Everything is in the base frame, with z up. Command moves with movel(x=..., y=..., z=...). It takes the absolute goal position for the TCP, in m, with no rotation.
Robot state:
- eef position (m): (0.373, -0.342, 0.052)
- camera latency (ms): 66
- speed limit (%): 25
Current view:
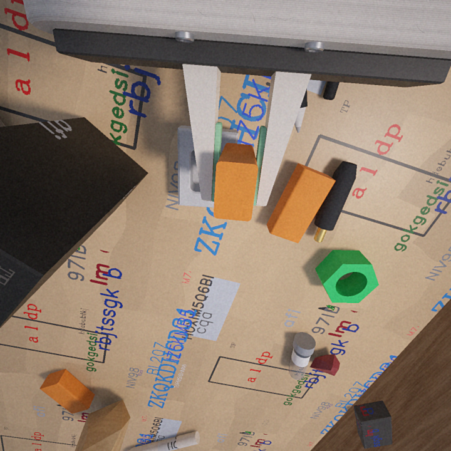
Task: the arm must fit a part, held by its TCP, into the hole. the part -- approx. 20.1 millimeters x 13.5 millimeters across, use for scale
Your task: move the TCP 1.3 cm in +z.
movel(x=0.373, y=-0.342, z=0.065)
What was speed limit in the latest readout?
25%
